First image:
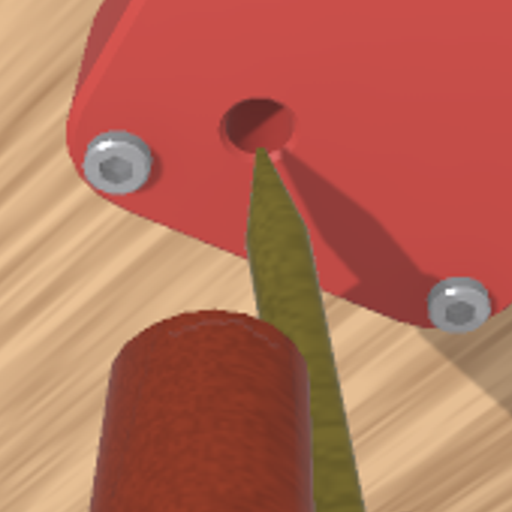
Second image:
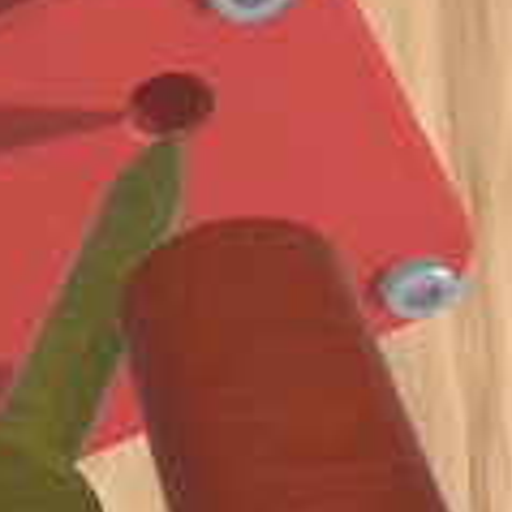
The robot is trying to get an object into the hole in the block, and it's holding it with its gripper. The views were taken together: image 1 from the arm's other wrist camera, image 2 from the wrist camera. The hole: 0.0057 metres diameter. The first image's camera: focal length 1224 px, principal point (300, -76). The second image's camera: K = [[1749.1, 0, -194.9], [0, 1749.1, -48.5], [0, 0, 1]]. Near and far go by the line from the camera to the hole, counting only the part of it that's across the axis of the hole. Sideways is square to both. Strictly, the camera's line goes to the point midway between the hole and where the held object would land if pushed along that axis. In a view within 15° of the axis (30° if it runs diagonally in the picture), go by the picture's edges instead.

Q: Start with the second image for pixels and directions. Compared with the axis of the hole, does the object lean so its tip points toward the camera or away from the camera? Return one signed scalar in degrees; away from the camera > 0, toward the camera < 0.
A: 16
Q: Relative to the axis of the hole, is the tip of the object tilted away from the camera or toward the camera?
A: away
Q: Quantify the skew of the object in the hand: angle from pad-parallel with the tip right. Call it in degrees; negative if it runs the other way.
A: 28
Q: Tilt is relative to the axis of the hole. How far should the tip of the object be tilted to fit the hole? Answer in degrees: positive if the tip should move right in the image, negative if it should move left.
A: -25°
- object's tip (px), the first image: (260, 149)
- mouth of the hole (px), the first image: (259, 131)
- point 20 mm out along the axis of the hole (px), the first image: (257, 307)
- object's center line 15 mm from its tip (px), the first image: (294, 332)
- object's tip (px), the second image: (173, 132)
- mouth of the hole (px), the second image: (167, 109)
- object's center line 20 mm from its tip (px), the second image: (89, 319)
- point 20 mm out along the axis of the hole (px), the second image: (246, 331)
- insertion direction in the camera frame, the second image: [-0.07, -0.60, 0.80]
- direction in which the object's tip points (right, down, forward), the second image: [0.41, -0.48, 0.78]
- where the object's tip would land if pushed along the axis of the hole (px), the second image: (165, 109)
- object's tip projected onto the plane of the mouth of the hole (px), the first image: (260, 132)
